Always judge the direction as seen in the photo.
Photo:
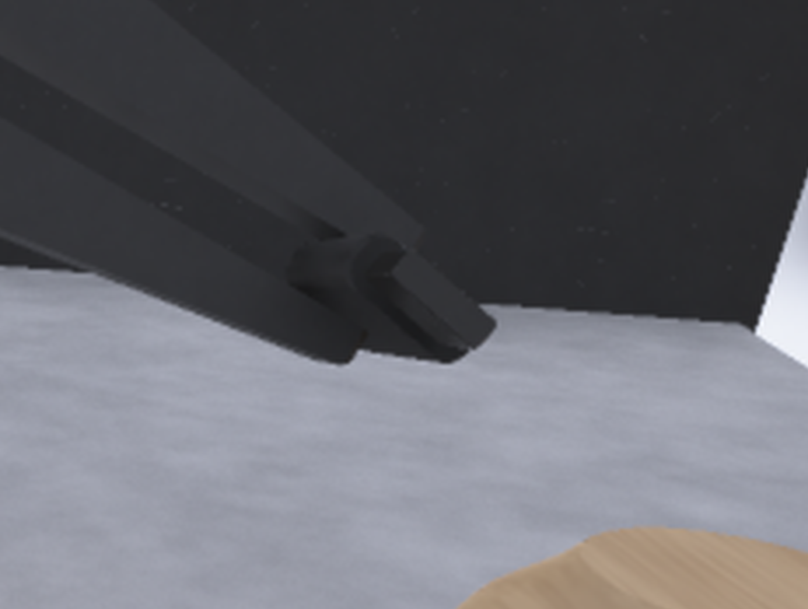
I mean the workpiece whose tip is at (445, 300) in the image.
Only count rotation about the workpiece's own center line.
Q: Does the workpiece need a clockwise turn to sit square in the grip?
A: no
